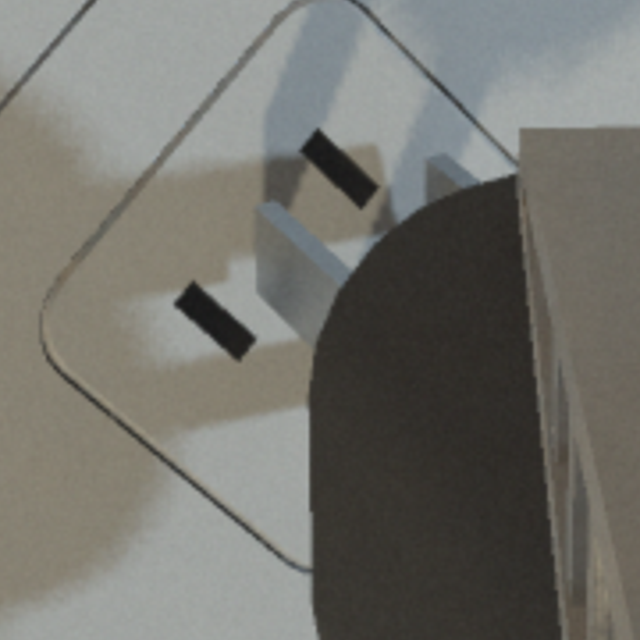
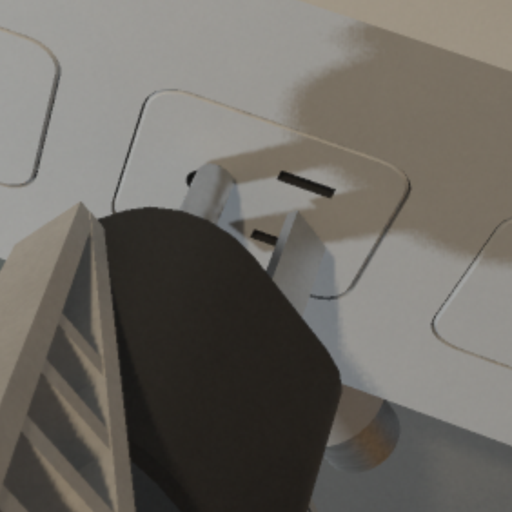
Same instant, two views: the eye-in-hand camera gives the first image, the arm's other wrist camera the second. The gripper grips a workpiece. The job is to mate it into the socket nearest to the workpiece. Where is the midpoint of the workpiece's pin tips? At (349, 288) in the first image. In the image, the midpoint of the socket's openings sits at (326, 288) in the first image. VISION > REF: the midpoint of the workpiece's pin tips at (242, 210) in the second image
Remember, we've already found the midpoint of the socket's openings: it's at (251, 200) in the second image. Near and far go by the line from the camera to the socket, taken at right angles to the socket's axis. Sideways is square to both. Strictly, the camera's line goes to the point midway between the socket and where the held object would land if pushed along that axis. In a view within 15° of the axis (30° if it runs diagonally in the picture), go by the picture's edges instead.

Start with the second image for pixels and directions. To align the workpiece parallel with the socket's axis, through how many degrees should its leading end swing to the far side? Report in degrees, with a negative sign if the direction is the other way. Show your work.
Leading end at (242, 210)
30 mm back along its center line: (164, 399)
If it were straight, that would be at (185, 422)
The difference has a component of 13.9 px to the near side
At about 4.65 px/mm, that's 13.9 / 4.65 = 3.0 mm
Its rear end leans asin(3.0 / 30) = 6° that way, so its leading end points to the far side
Final answer: -6
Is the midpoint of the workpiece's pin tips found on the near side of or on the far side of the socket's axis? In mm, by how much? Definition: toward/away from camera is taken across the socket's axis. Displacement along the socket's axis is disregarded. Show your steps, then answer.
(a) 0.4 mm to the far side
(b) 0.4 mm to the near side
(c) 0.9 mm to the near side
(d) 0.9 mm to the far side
The second image: leading end at (242, 210), socket at (251, 200)
The first image: leading end at (349, 288), socket at (326, 288)
Let g be the gap along the axis, d the offset away from the second image's camera, and s the offset to the right in the second image
s ≈ -0.7 mm
In the second image it looks 1.5 mm out along the axis: 0.79 g + 0.62 d = 1.5
In the first image it looks -0.9 mm across the axis (down is positive): -1.0 d - 0.03 s = -0.9
Solving: g = 1.2 mm, d = 0.9 mm
Final answer: d
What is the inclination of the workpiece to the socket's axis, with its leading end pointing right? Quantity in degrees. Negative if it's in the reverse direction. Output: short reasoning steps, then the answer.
Leading end at (242, 210)
30 mm back along its center line: (164, 399)
If it were straight, that would be at (185, 422)
The difference has a component of 26.2 px left
At about 9.4 px/mm, that's 26.2 / 9.4 = 2.8 mm
Its rear end leans asin(2.8 / 30) = 5° that way, so its leading end points right
Final answer: 5
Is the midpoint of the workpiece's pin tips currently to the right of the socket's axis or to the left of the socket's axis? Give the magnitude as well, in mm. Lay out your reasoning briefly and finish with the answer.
Leading end at (242, 210), socket at (251, 200)
Gap along the axis ≈ 1.2 mm
Pushed straight in, it lands at (245, 202)
Its miss has a component of 5.9 px left
Scale that way ≈ 8.18 px/mm
Offset = 5.9 / 8.18 = 0.7 mm
Final answer: 0.7 mm left
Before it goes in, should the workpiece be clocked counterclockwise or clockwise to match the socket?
counterclockwise
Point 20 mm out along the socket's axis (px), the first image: (487, 396)
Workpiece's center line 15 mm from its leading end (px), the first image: (469, 398)
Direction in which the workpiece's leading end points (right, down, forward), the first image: [-0.50, -0.28, 0.82]
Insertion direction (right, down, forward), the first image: [-0.50, -0.15, 0.86]
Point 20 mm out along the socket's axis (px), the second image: (215, 334)
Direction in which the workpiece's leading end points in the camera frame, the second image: [0.39, -0.56, 0.73]
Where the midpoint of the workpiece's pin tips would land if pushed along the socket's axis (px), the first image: (340, 282)
